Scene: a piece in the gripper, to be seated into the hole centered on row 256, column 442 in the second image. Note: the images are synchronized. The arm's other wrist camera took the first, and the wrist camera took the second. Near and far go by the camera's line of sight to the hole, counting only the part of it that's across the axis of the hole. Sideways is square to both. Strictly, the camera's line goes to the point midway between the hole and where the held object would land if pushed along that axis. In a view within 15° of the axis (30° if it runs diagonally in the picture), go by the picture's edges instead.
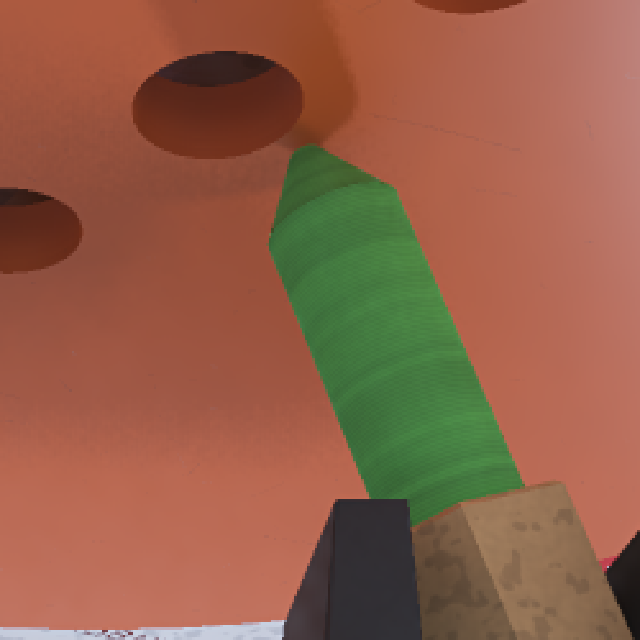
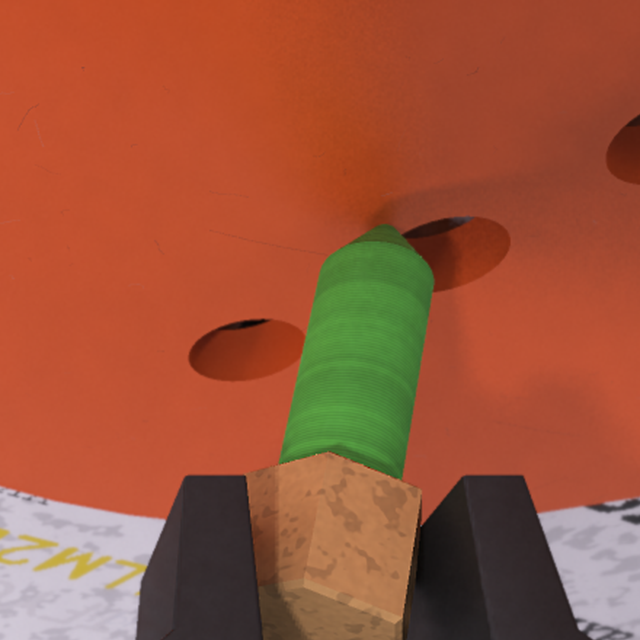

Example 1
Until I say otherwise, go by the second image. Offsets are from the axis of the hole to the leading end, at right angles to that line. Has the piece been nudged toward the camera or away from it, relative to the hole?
Toward it
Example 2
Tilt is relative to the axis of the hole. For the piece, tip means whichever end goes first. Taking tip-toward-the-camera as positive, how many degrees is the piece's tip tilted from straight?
-12 degrees
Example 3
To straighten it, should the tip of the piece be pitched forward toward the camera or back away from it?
The tip should be pitched forward toward the camera.
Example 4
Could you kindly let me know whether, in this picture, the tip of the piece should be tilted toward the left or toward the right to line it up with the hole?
The tip should be tilted toward the left.
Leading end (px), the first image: (303, 153)
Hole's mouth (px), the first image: (217, 107)
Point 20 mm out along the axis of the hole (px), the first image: (225, 331)
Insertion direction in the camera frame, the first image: [0.02, -0.92, 0.38]
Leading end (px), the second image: (384, 232)
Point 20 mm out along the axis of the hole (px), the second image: (478, 424)
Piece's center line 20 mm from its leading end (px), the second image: (355, 387)
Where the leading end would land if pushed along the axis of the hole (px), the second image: (384, 228)
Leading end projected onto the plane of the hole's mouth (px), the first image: (303, 147)
